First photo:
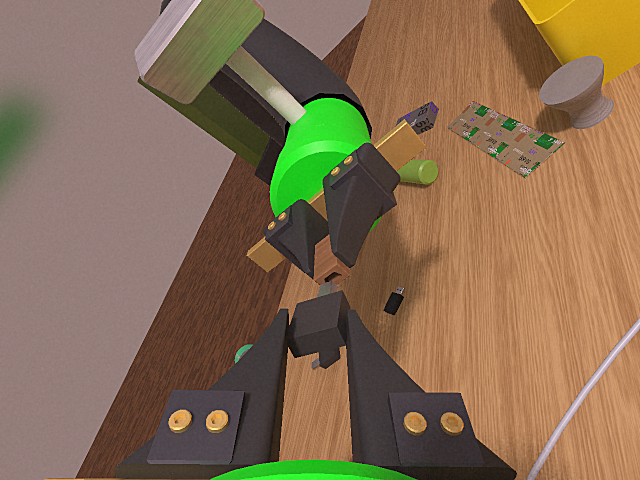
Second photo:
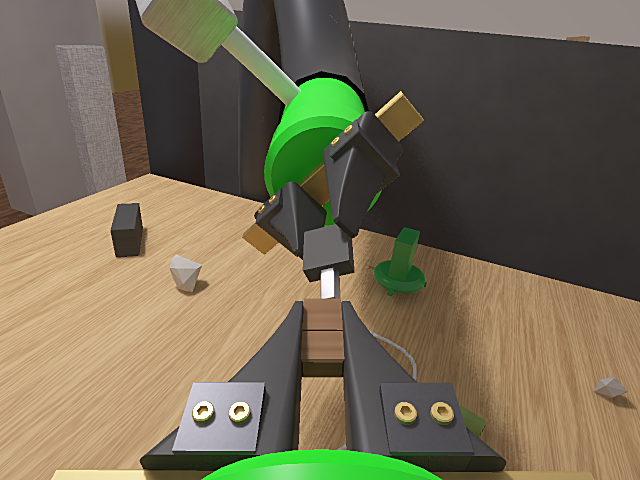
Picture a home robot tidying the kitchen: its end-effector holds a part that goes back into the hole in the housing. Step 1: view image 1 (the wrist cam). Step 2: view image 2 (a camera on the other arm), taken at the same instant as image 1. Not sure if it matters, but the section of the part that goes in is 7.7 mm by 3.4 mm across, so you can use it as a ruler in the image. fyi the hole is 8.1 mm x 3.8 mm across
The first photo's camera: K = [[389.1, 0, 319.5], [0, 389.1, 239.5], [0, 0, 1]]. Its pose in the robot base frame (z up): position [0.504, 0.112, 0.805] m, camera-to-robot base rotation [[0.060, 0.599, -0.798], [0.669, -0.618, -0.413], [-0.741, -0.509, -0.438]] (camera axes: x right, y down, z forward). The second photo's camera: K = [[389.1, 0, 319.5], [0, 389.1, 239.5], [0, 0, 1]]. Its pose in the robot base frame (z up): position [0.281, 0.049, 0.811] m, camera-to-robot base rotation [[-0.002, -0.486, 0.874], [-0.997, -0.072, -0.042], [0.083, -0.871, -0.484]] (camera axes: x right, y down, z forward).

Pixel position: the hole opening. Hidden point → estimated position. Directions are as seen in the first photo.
(332, 278)
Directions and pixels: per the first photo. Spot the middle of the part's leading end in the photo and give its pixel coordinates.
(327, 285)
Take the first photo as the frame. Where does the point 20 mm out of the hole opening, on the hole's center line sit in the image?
(332, 313)
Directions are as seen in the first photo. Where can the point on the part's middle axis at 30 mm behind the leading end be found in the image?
(317, 334)
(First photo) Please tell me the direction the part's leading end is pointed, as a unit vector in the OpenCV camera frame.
[0.14, -0.42, 0.90]
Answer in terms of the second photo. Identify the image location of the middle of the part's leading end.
(329, 300)
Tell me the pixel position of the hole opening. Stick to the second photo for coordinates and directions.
(322, 306)
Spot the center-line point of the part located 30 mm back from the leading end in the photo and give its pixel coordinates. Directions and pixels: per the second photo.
(328, 240)
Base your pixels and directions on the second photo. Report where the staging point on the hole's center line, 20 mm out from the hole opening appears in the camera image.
(322, 270)
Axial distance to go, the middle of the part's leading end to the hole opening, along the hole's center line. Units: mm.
2.8 mm
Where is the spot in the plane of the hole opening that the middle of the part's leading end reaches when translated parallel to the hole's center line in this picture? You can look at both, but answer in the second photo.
(329, 306)
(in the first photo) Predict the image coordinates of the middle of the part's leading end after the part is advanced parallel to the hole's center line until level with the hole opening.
(327, 281)
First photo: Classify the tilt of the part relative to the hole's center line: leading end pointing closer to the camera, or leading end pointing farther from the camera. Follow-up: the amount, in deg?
farther, 7.8°
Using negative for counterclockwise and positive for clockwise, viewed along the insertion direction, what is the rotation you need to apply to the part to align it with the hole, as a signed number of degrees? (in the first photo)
-19.0°
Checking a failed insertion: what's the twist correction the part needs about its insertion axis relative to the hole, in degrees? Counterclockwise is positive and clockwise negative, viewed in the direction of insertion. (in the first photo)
19.0°
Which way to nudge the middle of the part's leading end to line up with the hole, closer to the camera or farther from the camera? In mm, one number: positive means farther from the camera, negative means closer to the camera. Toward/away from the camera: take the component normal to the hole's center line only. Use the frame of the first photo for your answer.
-1.6
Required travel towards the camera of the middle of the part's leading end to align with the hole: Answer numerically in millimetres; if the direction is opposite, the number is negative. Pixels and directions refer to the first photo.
1.6
